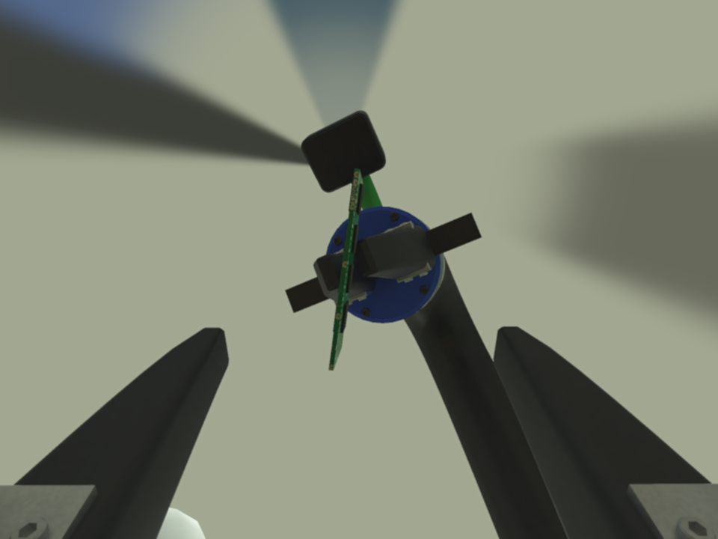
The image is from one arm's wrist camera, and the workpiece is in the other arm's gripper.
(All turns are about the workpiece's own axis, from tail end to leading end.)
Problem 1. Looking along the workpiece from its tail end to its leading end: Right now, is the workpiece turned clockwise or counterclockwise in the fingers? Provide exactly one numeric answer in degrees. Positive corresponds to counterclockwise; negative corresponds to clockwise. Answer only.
+30
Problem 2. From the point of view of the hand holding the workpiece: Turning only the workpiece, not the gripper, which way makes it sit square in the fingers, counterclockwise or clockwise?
Clockwise
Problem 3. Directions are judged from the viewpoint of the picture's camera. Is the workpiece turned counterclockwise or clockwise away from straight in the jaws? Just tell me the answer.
Clockwise
